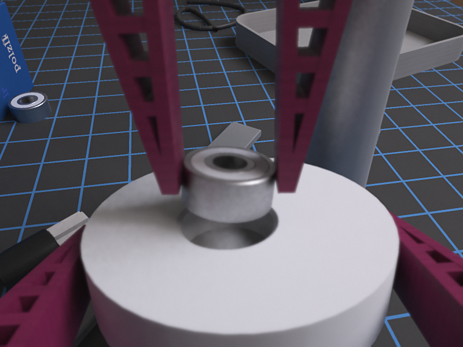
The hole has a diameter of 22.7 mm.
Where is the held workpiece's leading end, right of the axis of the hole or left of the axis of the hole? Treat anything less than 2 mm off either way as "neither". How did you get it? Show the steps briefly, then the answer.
Leading end at [226, 198], hole at [227, 219]
Gap along the axis ≈ 3.9 mm
Pushed straight in, it lands at [227, 212]
Its miss has a component of 0.3 px right
Scale that way ≈ 4.09 px/mm
Offset = 0.3 / 4.09 = 0.1 mm
So: neither

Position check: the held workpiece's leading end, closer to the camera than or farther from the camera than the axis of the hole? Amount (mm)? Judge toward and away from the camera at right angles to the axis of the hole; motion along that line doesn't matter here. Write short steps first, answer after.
Leading end at [226, 198], hole at [227, 219]
Gap along the axis ≈ 3.9 mm
Pushed straight in, it lands at [227, 212]
Its miss has a component of 6.9 px farther from the camera
Scale that way ≈ 2.14 px/mm
Offset = 6.9 / 2.14 = 3.2 mm
So: Farther, 3.2 mm

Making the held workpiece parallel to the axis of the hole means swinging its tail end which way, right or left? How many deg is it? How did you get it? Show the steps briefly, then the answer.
Leading end at [226, 198]
10 mm back along its center line: [230, 160]
If it were straight, that would be at [225, 160]
The difference has a component of 4.8 px right
At about 4.28 px/mm, that's 4.8 / 4.28 = 1.1 mm
Its tail end leans asin(1.1 / 10) = 6° that way, so its leading end points left
So: Left, 6 degrees
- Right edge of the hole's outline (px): [274, 217]
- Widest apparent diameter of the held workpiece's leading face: 90 px
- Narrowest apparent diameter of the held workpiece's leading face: 43 px
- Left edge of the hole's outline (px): [180, 221]
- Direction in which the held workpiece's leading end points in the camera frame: [-0.08, 0.91, 0.41]
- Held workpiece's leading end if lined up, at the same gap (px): [226, 204]
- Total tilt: 6 degrees
